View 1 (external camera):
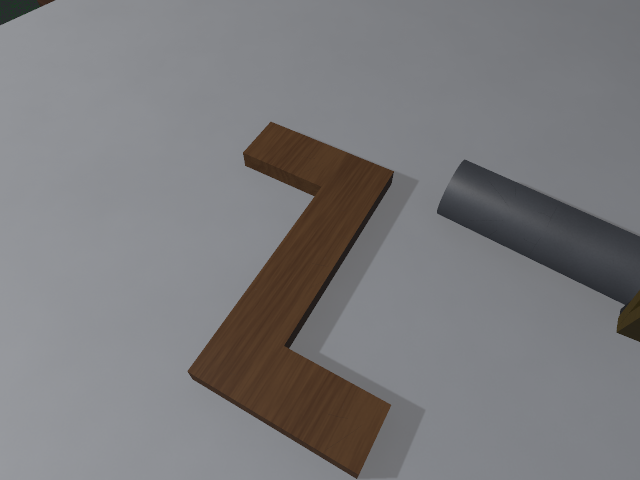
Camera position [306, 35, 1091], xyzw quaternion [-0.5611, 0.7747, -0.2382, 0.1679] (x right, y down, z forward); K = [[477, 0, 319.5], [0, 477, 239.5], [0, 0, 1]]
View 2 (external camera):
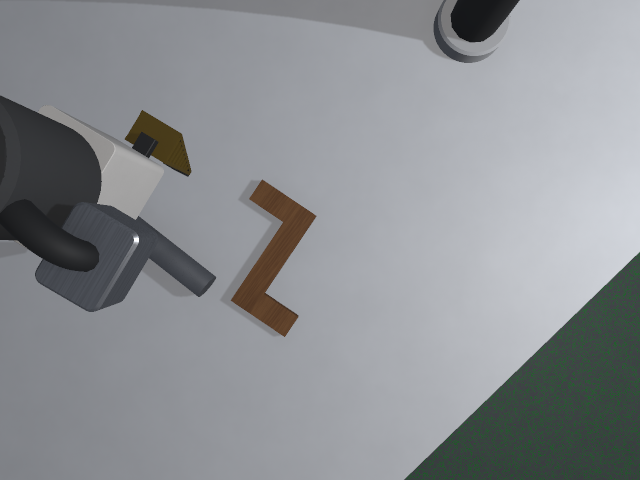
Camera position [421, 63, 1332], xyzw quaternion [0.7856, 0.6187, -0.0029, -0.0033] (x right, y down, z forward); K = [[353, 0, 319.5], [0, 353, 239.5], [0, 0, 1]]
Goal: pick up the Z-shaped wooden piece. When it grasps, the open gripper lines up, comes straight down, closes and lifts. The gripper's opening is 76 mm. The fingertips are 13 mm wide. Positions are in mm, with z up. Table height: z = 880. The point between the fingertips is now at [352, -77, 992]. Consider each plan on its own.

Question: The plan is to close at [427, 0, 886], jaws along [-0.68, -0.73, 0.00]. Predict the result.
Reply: It's held firmly, and lifts cleanly.

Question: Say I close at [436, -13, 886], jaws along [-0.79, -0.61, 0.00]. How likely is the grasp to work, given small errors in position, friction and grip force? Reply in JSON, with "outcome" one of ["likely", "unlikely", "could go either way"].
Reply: {"outcome": "likely"}

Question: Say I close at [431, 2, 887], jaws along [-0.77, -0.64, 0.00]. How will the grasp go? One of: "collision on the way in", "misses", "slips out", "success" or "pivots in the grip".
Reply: success

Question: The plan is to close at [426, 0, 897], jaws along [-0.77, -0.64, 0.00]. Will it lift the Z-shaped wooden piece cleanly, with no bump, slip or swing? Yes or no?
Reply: No

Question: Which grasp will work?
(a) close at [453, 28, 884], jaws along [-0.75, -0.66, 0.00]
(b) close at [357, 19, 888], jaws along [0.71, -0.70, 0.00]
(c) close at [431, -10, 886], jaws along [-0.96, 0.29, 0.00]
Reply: (b)

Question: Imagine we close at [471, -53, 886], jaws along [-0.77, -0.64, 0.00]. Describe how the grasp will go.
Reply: A finger hits the steel rod on the way in.

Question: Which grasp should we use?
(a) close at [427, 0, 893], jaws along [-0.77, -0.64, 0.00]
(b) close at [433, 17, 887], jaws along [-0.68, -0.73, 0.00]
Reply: (b)
